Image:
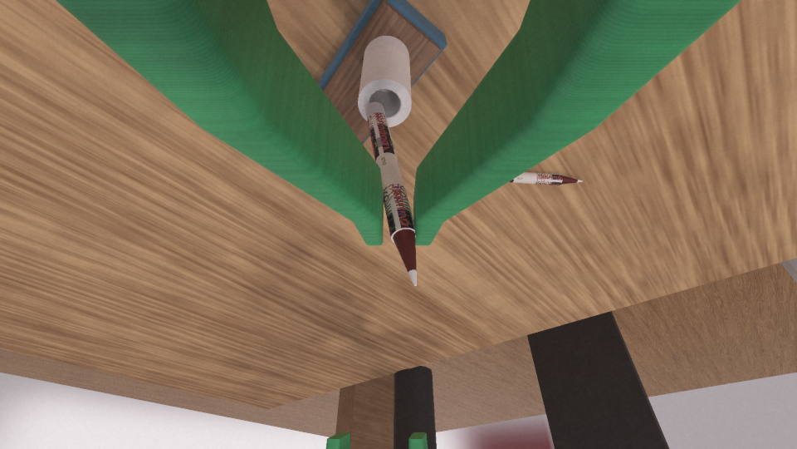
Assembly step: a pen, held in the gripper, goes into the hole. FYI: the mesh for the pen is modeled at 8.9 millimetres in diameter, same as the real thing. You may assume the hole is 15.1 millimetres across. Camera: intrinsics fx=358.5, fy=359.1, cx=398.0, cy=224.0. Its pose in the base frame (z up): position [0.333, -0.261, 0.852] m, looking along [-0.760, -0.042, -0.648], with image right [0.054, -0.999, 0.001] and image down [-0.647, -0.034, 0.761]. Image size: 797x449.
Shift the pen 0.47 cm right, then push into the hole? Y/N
No. Tilt the pen's back end 9.8° left, pivoting on its leading end. Then make that move, and slide it straight in.
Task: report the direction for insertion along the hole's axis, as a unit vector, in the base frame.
[0.00, 0.00, -1.00]
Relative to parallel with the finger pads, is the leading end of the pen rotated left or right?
Left
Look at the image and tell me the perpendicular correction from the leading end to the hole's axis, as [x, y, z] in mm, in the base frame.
[1.0, -4.8, 0.0]
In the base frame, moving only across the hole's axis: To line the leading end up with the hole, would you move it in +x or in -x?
+x
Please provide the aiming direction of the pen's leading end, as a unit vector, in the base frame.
[0.00, 0.17, -0.99]
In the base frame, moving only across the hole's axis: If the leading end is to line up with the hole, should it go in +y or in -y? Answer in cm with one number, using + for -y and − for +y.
0.48
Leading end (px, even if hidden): (374, 109)
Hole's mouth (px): (384, 104)
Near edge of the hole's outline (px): (385, 90)
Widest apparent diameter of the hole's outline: 32 px
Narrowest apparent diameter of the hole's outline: 28 px
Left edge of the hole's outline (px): (368, 103)
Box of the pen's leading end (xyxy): [367, 102, 381, 115]
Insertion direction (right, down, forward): [0.00, -0.76, 0.65]
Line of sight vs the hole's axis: 31.2°
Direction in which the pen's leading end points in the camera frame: [-0.17, -0.75, 0.63]
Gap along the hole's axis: 0.28 cm
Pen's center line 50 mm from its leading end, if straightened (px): (368, 182)
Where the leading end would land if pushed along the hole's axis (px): (374, 106)
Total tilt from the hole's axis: 9.8°
